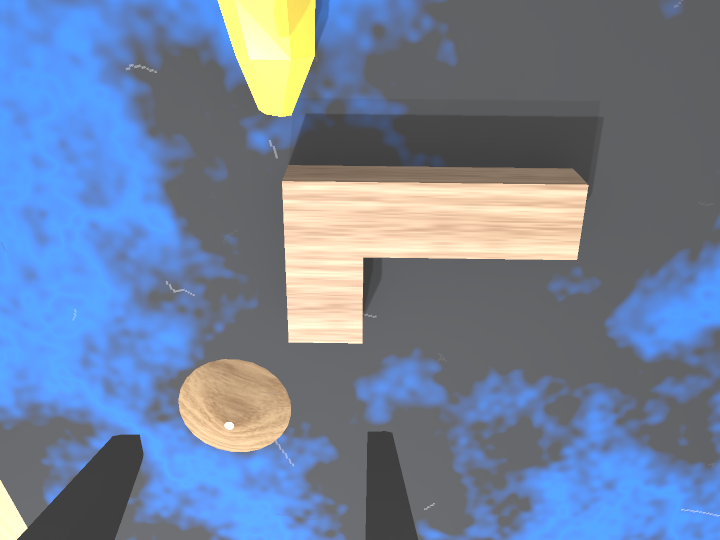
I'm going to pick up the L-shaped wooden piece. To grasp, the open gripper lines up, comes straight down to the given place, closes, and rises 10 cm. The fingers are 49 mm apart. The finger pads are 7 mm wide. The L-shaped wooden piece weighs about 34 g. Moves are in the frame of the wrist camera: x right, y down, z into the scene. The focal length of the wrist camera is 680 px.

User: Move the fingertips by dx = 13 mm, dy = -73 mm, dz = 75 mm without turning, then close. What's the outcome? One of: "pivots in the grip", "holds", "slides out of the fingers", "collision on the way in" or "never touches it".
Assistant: collision on the way in

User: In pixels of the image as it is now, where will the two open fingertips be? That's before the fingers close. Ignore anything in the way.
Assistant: (253, 161) and (404, 158)

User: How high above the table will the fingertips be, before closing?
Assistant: 3 mm

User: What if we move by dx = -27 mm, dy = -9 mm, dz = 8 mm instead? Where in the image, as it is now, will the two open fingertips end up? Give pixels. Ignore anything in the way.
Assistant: (35, 394) and (248, 391)

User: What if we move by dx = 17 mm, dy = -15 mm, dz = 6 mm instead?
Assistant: (227, 371) and (445, 368)

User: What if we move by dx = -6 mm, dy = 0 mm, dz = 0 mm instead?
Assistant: (112, 444) and (337, 441)

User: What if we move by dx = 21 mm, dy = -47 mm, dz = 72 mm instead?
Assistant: (279, 241) and (431, 238)
